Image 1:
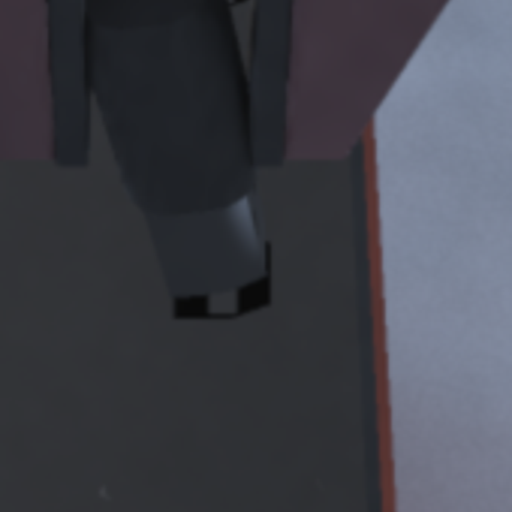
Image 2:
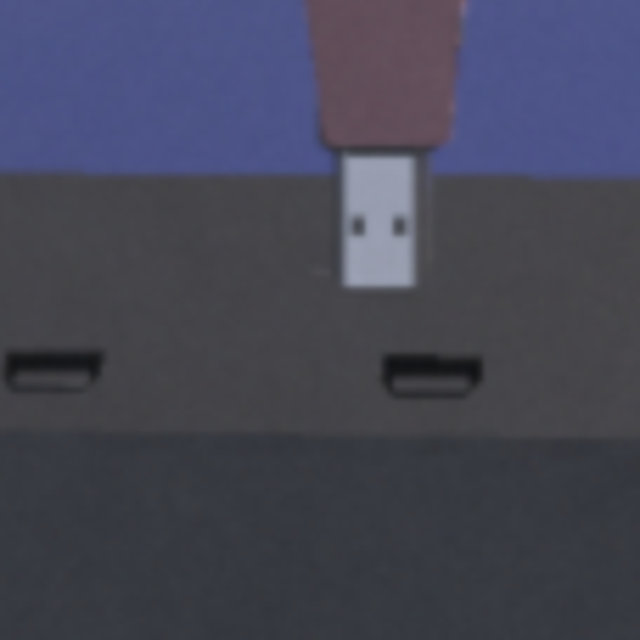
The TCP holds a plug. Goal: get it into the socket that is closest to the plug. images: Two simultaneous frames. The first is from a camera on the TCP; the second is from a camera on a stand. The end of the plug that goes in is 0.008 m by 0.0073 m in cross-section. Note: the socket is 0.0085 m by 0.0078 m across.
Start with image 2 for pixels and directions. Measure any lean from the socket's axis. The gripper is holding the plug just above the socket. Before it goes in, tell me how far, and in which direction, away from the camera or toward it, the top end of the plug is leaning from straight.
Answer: 7 degrees, away from the camera
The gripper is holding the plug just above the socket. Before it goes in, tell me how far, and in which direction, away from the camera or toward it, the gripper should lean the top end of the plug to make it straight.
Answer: 7 degrees, toward the camera
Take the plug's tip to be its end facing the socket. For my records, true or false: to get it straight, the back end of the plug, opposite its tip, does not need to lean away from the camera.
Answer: True
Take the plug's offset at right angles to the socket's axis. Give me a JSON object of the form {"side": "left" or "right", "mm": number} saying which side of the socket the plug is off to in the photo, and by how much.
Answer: {"side": "left", "mm": 4}
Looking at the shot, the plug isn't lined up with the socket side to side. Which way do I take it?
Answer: Right
